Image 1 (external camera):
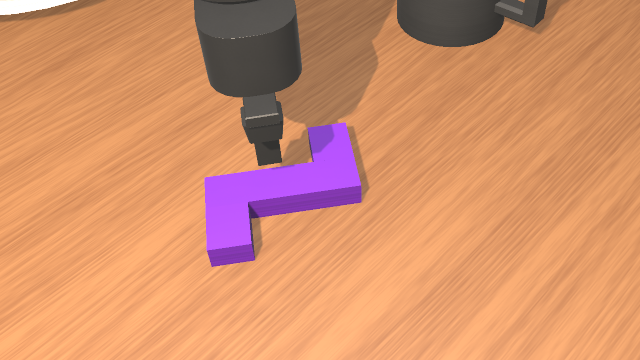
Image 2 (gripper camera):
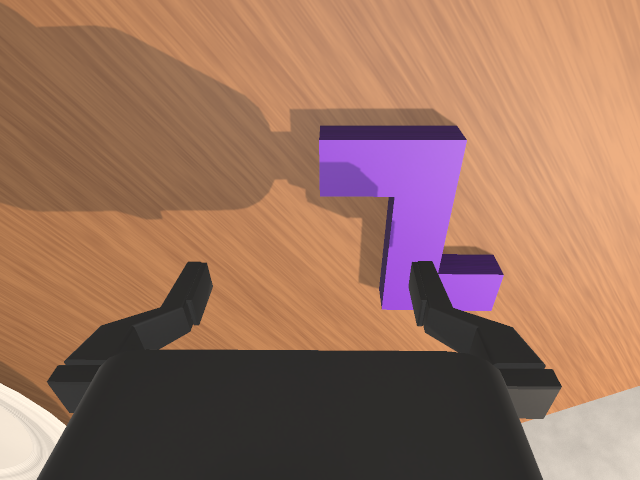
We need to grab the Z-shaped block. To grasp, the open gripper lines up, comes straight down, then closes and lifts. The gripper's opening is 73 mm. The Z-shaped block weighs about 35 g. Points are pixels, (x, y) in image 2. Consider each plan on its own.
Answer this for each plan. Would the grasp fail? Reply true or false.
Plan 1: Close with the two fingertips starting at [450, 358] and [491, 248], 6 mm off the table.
false
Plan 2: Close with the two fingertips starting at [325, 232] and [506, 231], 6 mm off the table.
false
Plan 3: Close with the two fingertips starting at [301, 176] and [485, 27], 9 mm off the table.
true
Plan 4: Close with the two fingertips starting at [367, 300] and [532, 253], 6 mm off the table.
false
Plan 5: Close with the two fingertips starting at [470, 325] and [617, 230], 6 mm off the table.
true
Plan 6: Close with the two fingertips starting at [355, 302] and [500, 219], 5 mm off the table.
false
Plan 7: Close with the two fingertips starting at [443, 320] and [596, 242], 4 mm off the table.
true
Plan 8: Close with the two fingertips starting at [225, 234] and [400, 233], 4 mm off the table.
true
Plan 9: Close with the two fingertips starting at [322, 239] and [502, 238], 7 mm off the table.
false
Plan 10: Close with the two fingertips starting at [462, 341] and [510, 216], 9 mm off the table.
false
